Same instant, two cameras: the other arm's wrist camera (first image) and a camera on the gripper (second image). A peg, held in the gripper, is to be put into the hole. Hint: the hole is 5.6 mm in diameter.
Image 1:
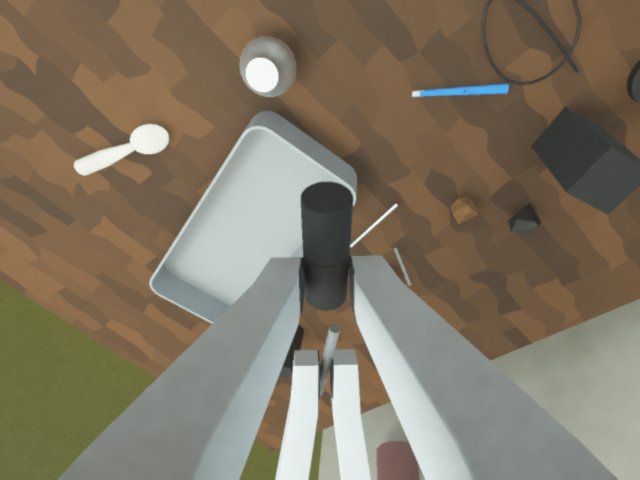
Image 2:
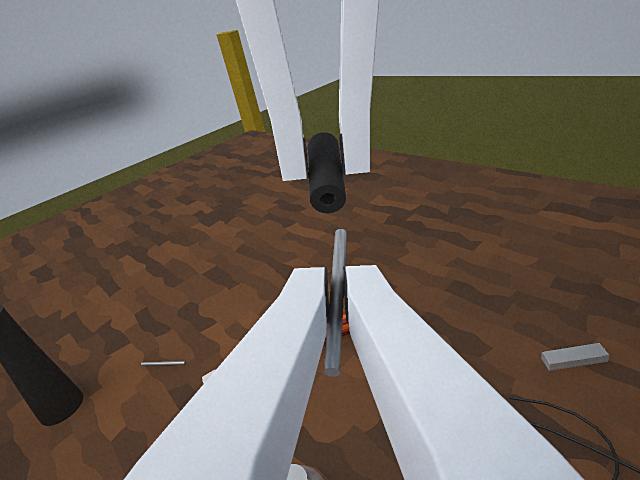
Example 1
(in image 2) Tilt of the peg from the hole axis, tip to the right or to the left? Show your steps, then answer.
Tip at (340, 233)
50 mm back along its center line: (333, 354)
If it were straight, that would be at (354, 353)
The difference has a component of 21.9 px to the left
At about 3.7 px/mm, that's 21.9 / 3.7 = 5.9 mm
Its tail end leans asin(5.9 / 50) = 7° that way, so its tip points to the right
Answer: right

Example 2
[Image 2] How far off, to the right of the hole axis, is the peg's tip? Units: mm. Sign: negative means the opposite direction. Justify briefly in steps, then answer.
Tip at (340, 233), hole at (328, 199)
Gap along the axis ≈ 21.3 mm
Pushed straight in, it lands at (336, 198)
Its miss has a component of 8.9 px to the right
Scale that way ≈ 2.52 px/mm
Offset = 8.9 / 2.52 = 3.5 mm
Answer: 3.5
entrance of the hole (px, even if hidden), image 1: (325, 294)
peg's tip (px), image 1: (334, 328)
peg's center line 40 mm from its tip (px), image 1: (322, 377)
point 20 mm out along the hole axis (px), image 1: (325, 326)
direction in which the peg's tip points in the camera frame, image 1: [0.11, -0.70, -0.71]
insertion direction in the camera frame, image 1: [0.00, -0.70, -0.71]
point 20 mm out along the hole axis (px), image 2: (330, 231)
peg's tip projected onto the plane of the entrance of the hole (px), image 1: (336, 294)

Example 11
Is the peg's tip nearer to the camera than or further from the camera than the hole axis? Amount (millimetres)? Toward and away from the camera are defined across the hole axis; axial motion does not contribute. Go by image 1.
further, 0.2 mm

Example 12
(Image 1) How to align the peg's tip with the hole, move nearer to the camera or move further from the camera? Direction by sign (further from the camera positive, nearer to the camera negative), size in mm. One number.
-0.2
